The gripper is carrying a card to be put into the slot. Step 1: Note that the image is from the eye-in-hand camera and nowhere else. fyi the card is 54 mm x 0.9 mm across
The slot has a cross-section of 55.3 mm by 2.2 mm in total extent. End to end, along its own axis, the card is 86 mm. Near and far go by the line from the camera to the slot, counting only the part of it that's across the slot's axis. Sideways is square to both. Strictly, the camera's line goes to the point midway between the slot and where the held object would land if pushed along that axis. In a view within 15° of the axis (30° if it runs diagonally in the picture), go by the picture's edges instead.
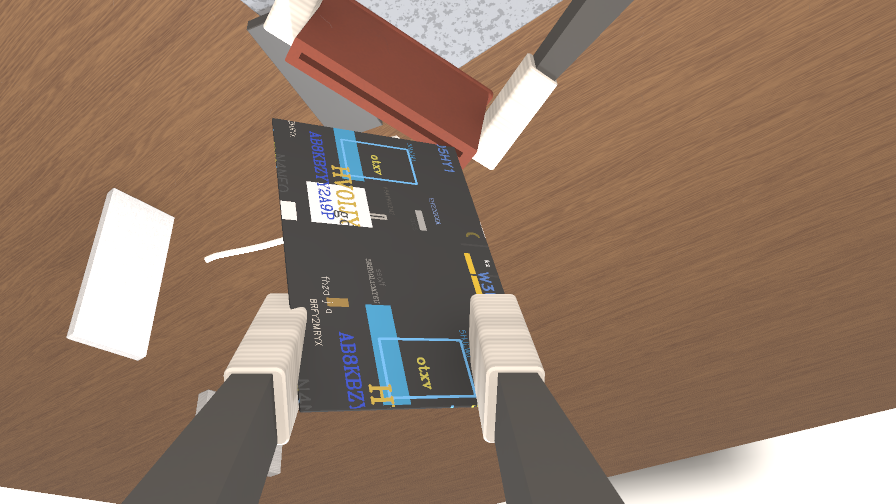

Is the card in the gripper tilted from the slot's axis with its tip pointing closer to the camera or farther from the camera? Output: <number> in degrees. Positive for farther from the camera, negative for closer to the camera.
0
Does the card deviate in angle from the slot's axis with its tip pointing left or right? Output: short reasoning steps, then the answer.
Tip at (368, 134)
50 mm back along its center line: (400, 271)
If it were straight, that would be at (317, 248)
The difference has a component of 85.9 px right
At about 4.31 px/mm, that's 85.9 / 4.31 = 19.9 mm
Its back end leans asin(19.9 / 50) = 23° that way, so its tip points left
=> left
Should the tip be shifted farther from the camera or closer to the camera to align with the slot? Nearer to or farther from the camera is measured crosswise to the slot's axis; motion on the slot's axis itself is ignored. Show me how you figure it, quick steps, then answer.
Tip at (368, 134), slot at (383, 107)
Gap along the axis ≈ 12.7 mm
Pushed straight in, it lands at (378, 112)
Its miss has a component of 6.8 px farther from the camera
Scale that way ≈ 2.88 px/mm
Offset = 6.8 / 2.88 = 2.4 mm
=> closer
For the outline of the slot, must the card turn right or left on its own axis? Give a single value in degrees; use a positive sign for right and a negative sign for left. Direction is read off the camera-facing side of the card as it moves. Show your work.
Across its tip, its midline runs from (277, 119) to (449, 147)
Matched to the slot, that would run from (282, 106) to (443, 158)
So it's rolled about 10° left
=> 10
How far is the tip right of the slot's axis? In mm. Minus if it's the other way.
-0.8
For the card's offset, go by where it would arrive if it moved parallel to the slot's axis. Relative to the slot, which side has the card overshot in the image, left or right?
Left
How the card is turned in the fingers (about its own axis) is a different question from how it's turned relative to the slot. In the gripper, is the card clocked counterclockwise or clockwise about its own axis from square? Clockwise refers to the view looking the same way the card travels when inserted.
clockwise
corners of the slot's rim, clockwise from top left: (302, 52), (462, 152), (459, 157), (299, 58)
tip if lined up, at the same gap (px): (374, 129)
